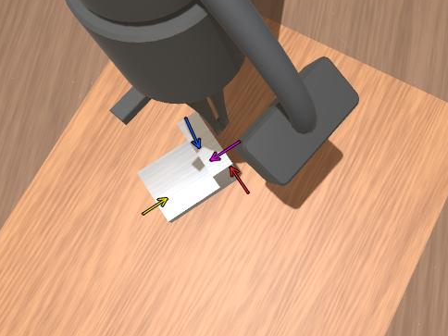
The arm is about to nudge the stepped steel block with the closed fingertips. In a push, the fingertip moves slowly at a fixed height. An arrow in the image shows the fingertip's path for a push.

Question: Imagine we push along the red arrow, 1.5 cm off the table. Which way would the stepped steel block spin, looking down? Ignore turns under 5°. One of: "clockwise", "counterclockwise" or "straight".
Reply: counterclockwise

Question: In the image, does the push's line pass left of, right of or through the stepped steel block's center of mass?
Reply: Right of it

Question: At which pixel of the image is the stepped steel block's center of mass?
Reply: (198, 164)

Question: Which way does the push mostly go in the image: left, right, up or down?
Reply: up

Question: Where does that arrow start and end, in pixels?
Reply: From (248, 192) to (230, 167)
